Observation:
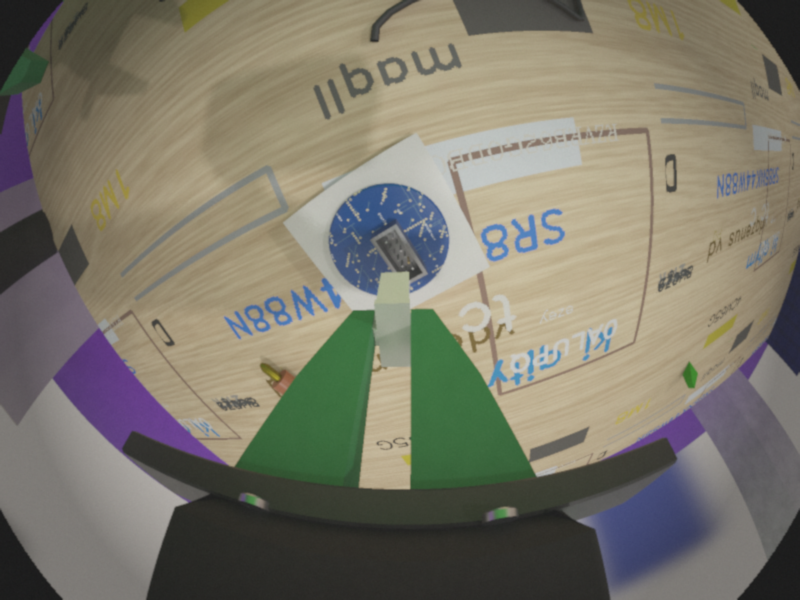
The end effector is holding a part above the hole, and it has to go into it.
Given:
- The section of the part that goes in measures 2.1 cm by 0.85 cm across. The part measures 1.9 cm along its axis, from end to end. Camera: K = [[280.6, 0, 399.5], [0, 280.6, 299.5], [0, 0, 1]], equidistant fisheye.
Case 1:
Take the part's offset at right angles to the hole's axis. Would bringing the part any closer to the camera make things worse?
No

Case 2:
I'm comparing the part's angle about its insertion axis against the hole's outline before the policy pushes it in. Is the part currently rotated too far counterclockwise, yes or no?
No.

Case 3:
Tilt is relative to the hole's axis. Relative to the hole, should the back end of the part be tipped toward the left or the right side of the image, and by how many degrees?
Toward the right side, 2 degrees

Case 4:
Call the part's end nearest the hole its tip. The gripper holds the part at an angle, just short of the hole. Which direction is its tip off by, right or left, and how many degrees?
Right, 2 degrees

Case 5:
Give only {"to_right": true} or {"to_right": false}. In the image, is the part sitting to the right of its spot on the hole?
{"to_right": false}

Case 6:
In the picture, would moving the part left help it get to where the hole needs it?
No

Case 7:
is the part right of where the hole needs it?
no
